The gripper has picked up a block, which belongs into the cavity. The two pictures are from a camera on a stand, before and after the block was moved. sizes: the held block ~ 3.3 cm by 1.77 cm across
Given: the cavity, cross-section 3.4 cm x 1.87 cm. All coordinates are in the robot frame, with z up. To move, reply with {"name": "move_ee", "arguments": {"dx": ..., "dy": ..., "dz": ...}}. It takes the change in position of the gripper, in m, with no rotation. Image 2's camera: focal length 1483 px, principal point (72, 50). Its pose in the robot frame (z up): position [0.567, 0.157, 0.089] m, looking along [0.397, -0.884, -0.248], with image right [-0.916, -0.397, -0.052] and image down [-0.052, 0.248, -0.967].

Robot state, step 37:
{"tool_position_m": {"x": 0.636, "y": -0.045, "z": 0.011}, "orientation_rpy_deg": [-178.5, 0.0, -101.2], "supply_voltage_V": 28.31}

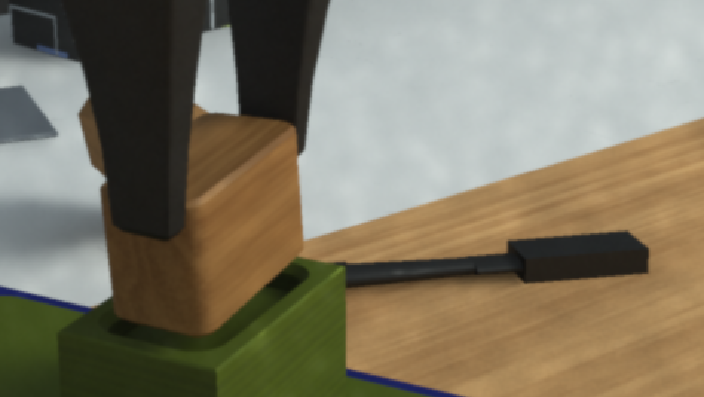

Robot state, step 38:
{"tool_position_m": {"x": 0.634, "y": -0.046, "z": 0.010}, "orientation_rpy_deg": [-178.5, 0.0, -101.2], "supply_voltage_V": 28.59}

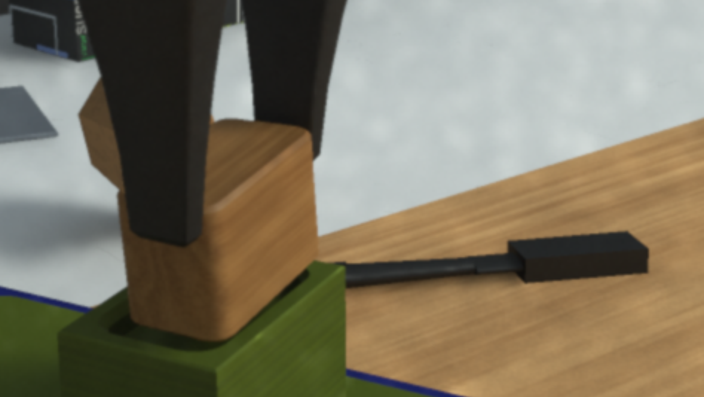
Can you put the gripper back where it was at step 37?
{"name": "move_ee", "arguments": {"dx": 0.002, "dy": 0.001, "dz": 0.001}}

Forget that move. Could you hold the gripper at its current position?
{"name": "move_ee", "arguments": {"dx": 0.000, "dy": 0.000, "dz": 0.000}}

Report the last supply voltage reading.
28.59 V

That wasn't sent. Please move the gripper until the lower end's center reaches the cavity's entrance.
{"name": "move_ee", "arguments": {"dx": 0.004, "dy": -0.001, "dz": -0.002}}
